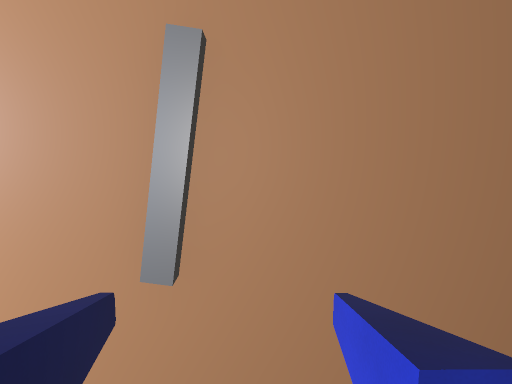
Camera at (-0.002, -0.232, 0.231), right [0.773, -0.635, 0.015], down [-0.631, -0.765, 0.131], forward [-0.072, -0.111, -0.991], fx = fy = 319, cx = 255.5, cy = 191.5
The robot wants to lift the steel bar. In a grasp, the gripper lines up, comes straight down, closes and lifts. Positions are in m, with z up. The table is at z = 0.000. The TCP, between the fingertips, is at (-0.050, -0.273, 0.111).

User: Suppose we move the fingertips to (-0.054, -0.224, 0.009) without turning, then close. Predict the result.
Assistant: It's held firmly, and lifts cleanly.

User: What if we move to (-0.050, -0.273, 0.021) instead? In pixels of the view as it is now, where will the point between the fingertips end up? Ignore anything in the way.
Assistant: (235, 242)

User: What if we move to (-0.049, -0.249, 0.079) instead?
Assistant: (199, 239)
